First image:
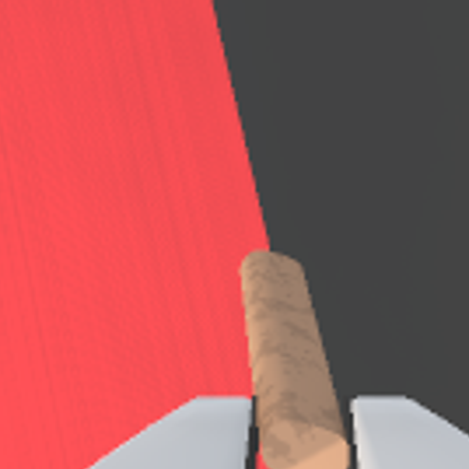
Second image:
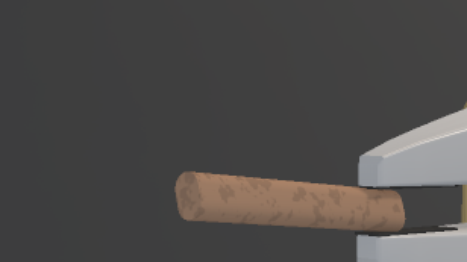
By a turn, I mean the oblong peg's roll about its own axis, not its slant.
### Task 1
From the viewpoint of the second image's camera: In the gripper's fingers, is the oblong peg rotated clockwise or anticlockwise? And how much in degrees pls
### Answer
Anticlockwise, 19.6°

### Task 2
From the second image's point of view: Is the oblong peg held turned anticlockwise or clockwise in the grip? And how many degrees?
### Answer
Anticlockwise, 19.6°

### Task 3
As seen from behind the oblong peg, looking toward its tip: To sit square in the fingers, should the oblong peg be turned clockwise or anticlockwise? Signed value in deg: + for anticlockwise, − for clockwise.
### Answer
19.6

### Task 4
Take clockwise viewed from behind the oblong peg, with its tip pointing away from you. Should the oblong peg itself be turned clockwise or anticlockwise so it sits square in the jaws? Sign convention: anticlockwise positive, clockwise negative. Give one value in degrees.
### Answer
19.6
